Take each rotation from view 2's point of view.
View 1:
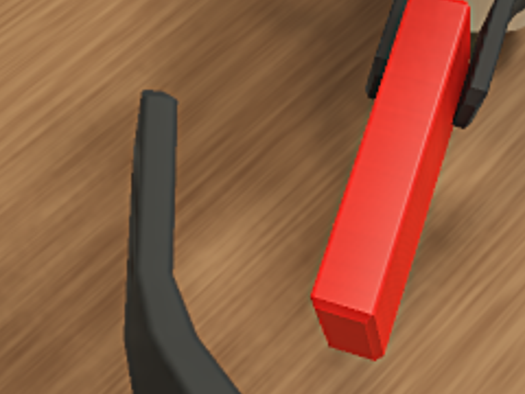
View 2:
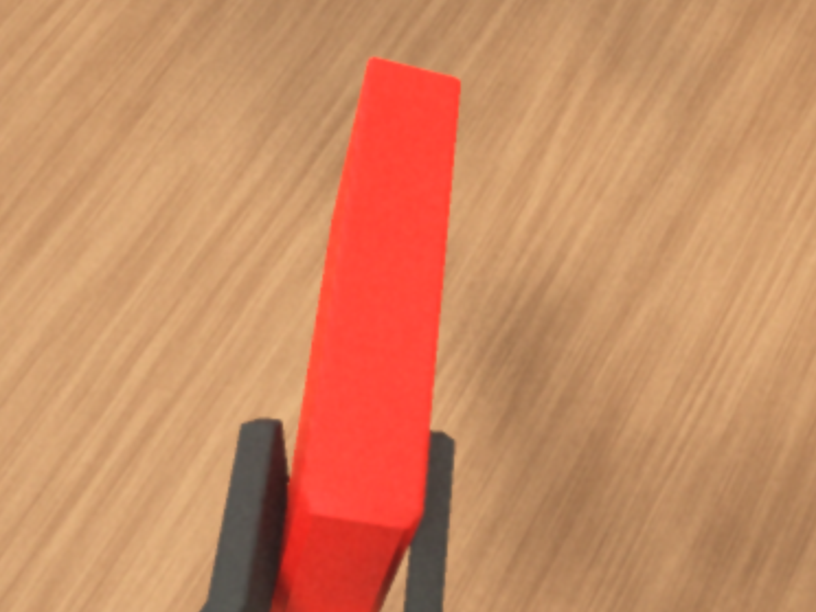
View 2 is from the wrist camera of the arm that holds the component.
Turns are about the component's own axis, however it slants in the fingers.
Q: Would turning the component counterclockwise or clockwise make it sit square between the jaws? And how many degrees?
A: 11 deg counterclockwise
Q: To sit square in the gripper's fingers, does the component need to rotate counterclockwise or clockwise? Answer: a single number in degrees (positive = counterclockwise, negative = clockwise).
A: 11
